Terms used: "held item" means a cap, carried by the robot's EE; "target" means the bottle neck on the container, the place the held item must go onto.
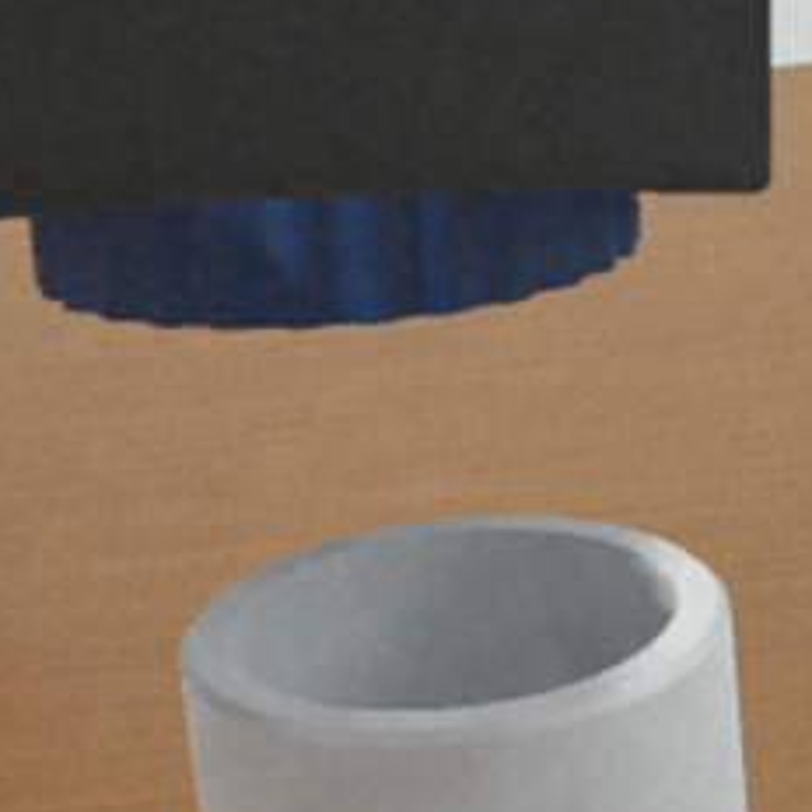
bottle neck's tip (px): (451, 611)
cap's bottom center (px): (338, 253)
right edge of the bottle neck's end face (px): (713, 582)
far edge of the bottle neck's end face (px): (437, 519)
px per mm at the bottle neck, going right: 22.2
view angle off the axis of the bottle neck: 67°
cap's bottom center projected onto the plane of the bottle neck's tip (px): (363, 466)
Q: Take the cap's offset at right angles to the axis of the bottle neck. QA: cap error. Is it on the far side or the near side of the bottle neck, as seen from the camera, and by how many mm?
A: Far side, 21.1 mm
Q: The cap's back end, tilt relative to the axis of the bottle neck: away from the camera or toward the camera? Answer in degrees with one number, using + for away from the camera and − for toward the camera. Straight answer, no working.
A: 1
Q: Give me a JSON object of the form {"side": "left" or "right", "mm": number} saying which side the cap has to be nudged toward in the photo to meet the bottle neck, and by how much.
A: {"side": "right", "mm": 3.5}
